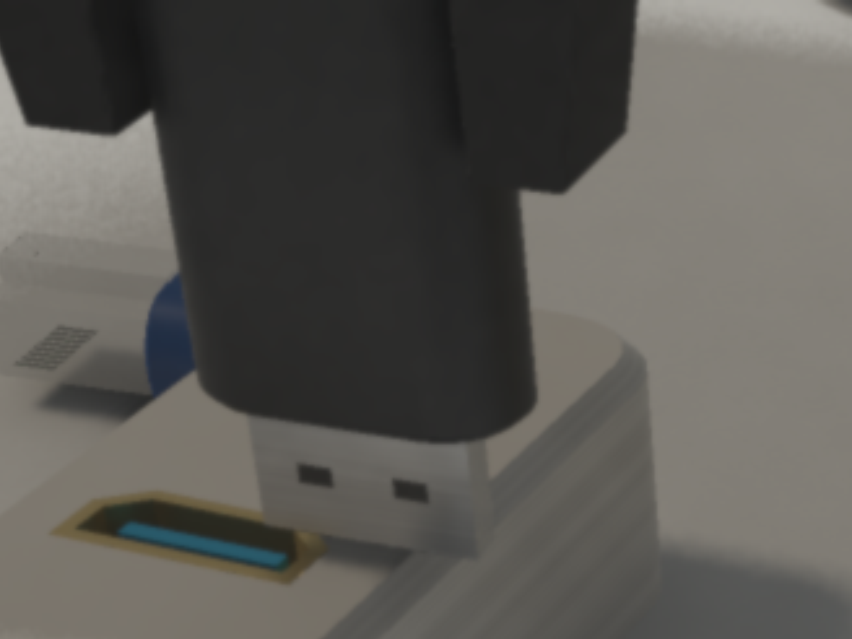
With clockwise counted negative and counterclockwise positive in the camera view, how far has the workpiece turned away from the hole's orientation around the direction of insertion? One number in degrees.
+5°
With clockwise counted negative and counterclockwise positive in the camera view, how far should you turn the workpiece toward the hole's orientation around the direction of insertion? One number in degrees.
-5°
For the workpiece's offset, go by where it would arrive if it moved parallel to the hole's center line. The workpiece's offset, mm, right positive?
11.1 mm
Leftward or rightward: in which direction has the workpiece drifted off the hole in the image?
Rightward
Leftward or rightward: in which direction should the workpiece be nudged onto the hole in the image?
Leftward
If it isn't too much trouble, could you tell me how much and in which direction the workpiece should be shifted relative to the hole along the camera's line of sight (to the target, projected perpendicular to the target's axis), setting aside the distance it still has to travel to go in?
4.8 mm away from the camera
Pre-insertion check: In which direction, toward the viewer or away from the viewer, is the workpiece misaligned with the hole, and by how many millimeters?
Toward the viewer, 4.8 mm
